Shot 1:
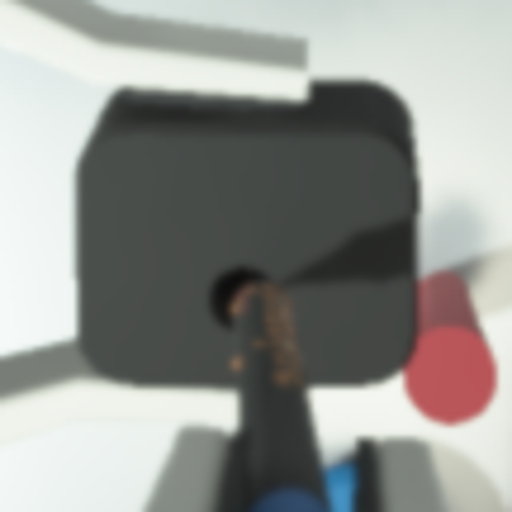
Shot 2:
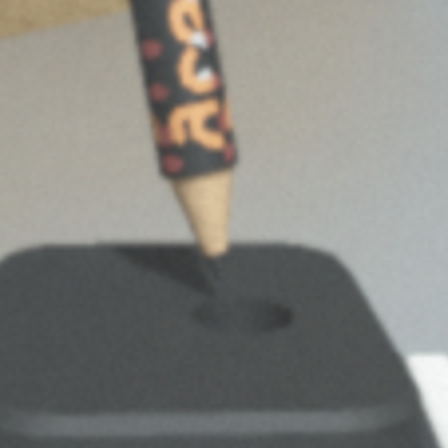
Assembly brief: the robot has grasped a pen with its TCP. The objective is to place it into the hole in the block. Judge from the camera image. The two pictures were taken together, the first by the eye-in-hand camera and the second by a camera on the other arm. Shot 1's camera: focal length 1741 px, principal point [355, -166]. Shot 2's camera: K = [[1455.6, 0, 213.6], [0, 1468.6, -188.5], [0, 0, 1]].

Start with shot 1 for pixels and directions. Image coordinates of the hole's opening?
[242, 299]

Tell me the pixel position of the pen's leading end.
[262, 293]

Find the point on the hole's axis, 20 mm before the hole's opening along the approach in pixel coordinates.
[232, 364]

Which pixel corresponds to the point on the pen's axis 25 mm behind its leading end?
[266, 335]

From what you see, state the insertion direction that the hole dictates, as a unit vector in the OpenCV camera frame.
[0.00, -0.14, 0.99]

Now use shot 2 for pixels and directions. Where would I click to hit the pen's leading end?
[219, 278]

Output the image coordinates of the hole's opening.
[242, 315]

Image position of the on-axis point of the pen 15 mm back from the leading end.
[190, 120]

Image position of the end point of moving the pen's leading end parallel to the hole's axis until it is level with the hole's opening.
[219, 305]

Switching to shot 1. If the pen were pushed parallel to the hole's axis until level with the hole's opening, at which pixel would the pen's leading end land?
[263, 286]

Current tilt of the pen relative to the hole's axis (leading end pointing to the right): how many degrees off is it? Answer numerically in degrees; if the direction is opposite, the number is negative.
-3

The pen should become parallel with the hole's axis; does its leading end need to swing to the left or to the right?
right

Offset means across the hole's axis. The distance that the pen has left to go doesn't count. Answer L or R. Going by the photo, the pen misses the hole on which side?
R

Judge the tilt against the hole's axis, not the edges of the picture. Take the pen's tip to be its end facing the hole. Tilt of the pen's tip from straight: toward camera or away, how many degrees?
Away, 12°

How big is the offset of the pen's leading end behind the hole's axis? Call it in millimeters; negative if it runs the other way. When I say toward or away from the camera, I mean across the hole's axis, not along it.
-2.3

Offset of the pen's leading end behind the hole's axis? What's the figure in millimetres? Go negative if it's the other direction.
-2.3
